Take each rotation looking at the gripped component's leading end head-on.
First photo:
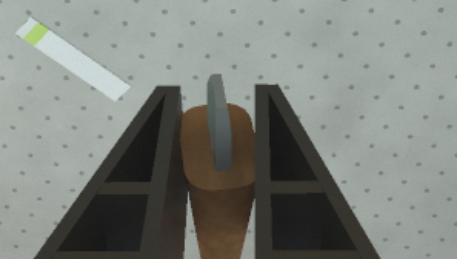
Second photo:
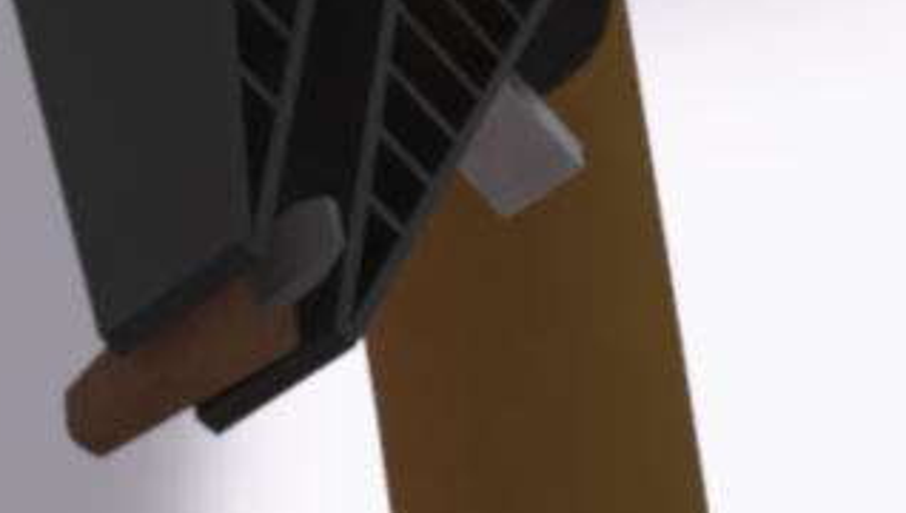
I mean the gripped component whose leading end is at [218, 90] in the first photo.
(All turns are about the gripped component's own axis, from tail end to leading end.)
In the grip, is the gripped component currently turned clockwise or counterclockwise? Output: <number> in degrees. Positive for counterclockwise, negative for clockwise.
+9.0
